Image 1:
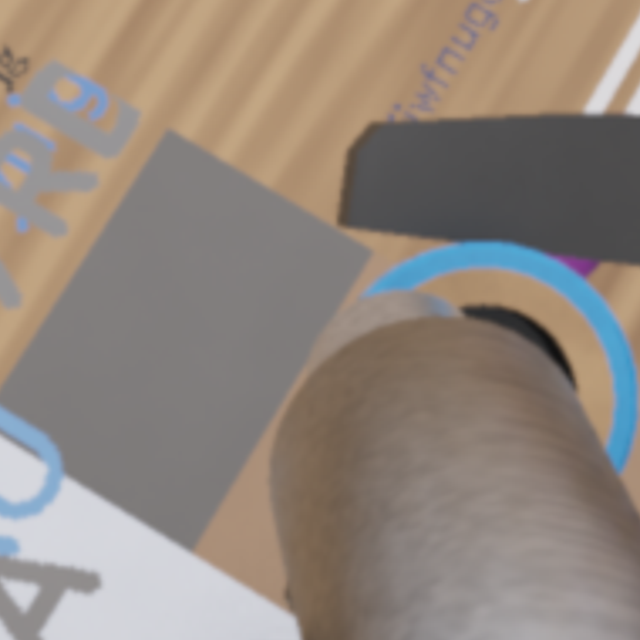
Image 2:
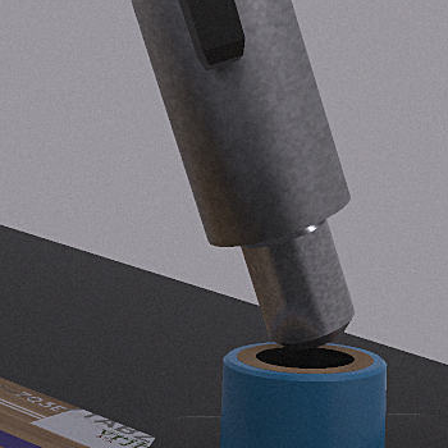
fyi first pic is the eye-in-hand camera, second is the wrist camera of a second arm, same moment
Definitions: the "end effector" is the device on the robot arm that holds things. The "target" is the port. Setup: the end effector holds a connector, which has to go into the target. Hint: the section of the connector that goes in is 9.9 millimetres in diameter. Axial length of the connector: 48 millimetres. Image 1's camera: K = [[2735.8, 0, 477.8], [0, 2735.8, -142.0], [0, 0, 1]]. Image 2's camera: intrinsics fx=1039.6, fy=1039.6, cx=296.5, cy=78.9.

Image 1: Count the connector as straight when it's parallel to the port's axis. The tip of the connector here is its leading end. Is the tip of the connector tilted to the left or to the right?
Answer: The tip is tilted to the left.
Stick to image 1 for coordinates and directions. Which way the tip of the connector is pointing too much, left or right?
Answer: It points too much to the left.
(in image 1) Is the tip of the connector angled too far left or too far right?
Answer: Too far left
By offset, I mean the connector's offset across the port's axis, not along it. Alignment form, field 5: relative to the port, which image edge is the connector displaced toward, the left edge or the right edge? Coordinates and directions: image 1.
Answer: Left edge
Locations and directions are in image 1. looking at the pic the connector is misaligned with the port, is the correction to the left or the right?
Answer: to the right
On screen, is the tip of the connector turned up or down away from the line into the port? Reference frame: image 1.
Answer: up
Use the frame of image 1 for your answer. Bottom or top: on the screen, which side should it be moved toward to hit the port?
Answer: bottom
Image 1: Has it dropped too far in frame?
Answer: No
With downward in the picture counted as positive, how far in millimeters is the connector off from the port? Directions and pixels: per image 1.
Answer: -1.9 mm
